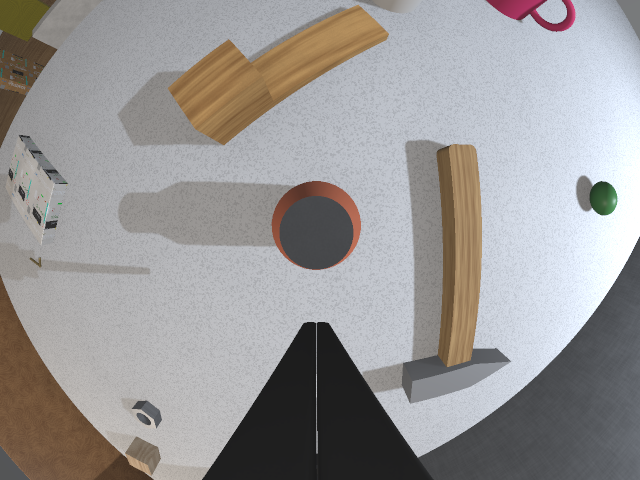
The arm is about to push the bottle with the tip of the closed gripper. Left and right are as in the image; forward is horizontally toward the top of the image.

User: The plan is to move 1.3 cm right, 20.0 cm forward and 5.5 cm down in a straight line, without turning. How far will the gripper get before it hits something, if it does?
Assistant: About 2.5 cm
